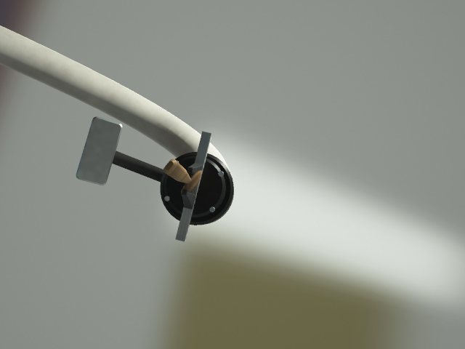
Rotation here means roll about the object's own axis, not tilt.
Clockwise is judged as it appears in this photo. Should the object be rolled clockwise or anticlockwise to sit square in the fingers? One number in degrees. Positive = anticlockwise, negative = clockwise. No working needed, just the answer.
26

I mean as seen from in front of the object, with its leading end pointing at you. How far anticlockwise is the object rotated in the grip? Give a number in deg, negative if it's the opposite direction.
-26
